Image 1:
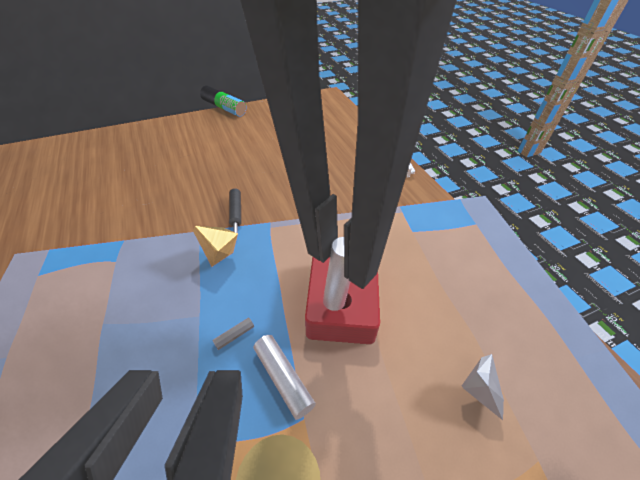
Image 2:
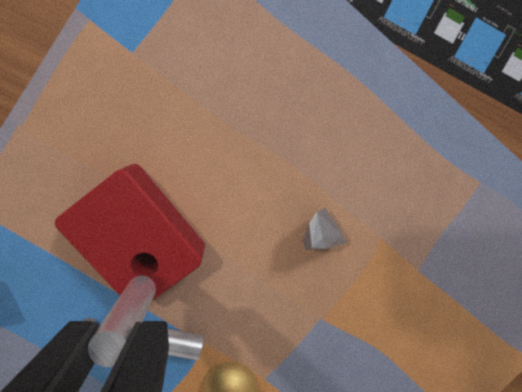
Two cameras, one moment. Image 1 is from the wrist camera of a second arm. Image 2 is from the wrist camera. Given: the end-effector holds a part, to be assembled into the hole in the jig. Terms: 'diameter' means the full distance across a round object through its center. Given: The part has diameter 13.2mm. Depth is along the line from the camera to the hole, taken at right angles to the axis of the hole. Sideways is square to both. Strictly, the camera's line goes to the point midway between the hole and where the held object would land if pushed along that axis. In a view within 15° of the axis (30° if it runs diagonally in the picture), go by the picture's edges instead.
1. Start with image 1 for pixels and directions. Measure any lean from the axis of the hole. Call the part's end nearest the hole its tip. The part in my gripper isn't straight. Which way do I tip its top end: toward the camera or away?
Toward the camera.
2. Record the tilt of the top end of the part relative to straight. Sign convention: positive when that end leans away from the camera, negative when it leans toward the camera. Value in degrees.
2.0°
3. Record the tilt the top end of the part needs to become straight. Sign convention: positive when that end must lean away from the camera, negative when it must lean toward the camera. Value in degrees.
-2.0°
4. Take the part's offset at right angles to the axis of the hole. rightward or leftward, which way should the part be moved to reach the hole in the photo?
rightward
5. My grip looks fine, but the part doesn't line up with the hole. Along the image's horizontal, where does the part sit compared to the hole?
To the left of it.
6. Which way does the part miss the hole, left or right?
left
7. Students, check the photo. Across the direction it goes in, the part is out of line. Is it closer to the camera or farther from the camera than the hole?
Closer
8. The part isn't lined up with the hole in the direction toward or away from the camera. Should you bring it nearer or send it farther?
Farther
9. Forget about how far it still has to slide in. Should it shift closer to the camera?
No
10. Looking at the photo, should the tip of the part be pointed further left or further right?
It should be pointed further right.
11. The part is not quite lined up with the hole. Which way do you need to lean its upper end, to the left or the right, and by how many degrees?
To the left, 4.3°
